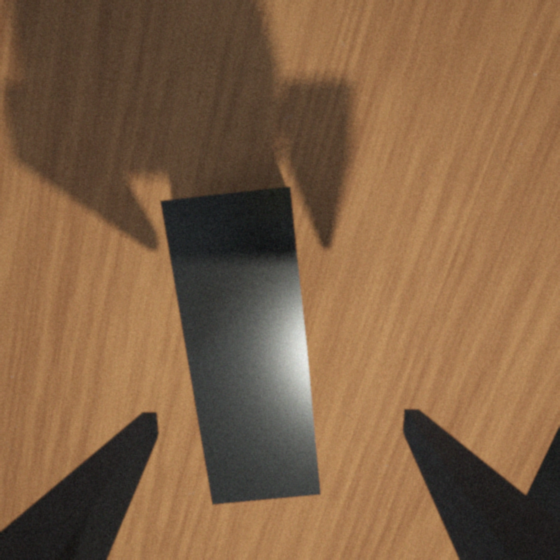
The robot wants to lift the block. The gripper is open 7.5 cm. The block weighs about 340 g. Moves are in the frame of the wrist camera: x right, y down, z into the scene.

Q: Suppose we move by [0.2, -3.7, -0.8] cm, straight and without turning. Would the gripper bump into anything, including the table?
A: No.
